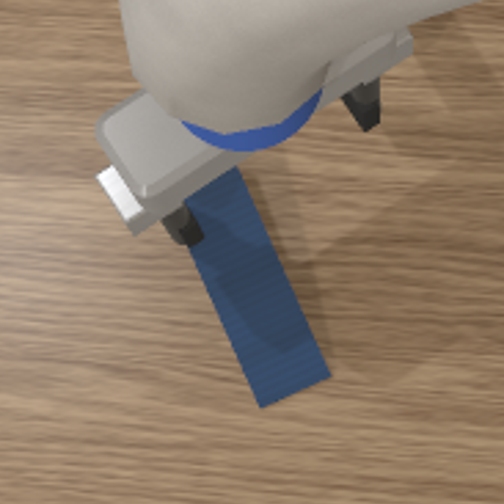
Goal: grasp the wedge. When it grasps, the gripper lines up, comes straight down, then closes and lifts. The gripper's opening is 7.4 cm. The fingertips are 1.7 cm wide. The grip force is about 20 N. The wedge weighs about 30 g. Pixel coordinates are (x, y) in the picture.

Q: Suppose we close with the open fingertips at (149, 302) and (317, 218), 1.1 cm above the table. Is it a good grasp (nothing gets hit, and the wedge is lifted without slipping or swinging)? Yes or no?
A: Yes
